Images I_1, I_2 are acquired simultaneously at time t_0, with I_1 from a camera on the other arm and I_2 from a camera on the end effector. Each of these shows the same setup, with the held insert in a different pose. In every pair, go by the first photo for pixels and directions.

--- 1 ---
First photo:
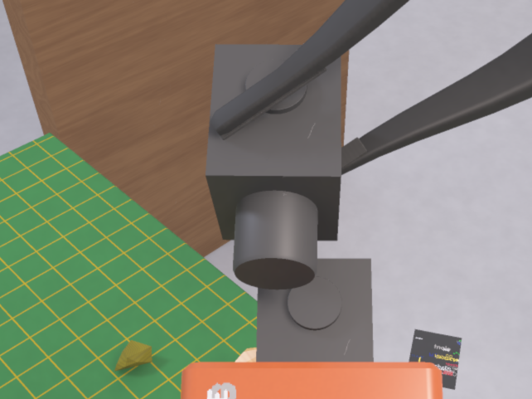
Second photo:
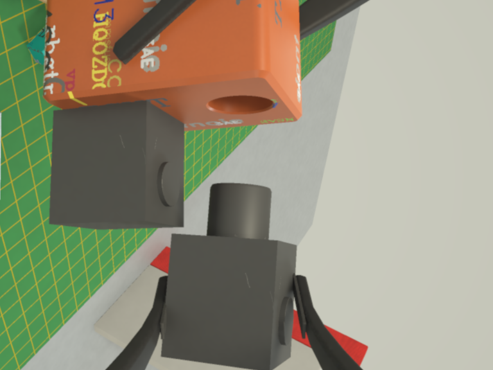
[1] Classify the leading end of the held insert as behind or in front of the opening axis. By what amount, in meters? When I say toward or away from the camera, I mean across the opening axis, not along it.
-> 0.003 m behind
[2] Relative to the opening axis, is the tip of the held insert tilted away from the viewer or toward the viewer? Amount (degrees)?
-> 5 deg toward
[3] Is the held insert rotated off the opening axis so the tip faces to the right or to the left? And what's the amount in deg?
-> 1 deg left

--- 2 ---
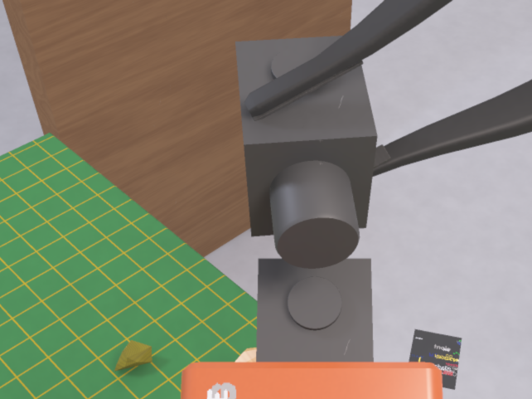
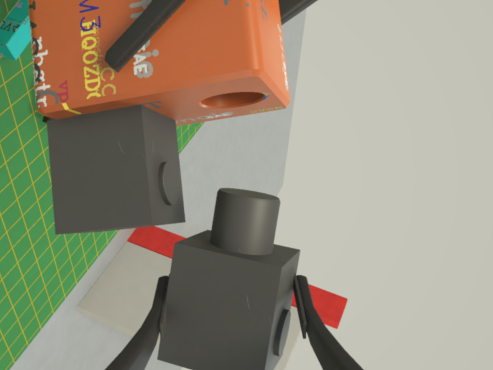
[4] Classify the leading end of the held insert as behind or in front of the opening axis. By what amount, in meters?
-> 0.002 m in front
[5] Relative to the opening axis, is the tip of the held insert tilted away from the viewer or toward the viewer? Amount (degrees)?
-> 17 deg toward
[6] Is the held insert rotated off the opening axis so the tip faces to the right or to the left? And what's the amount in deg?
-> 6 deg right

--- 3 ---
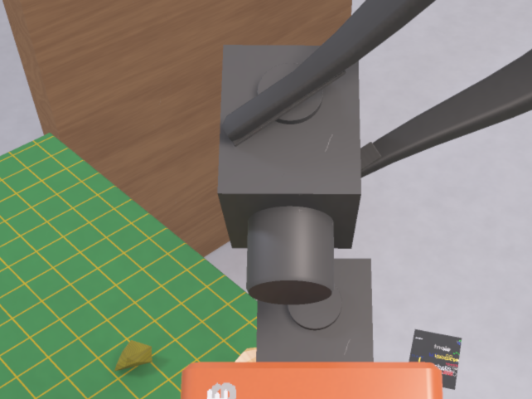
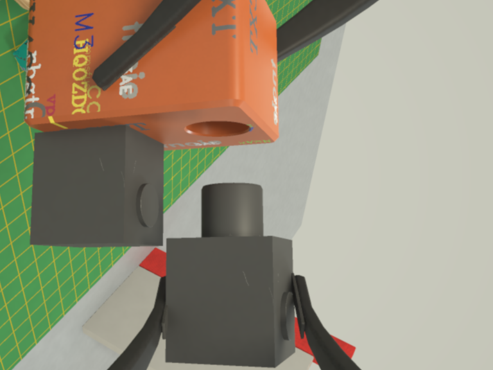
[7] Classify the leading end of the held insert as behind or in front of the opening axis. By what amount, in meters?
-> 0.003 m in front
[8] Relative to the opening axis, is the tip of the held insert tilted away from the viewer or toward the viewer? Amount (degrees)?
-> 0 deg
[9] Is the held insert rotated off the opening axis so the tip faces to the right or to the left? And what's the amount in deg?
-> 0 deg

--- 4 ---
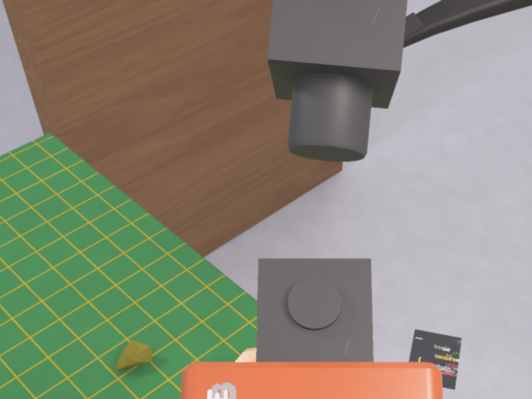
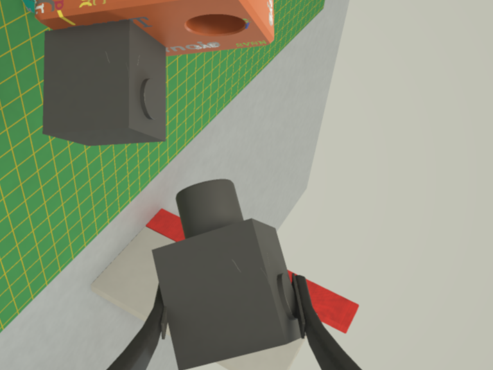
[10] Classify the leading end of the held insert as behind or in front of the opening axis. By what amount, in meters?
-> 0.003 m behind
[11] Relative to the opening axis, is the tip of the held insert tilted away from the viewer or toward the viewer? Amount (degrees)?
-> 16 deg away
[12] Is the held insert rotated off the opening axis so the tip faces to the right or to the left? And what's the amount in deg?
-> 6 deg left
